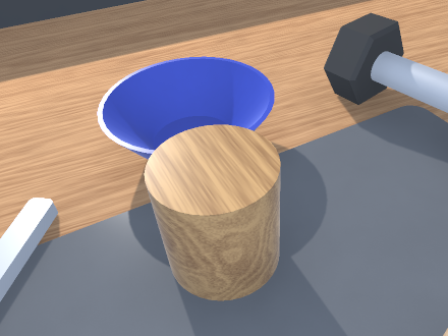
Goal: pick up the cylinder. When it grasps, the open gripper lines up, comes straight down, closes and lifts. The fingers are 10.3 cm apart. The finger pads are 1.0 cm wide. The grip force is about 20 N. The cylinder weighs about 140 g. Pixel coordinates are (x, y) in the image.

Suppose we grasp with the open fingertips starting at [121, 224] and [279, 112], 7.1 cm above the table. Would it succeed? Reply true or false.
false
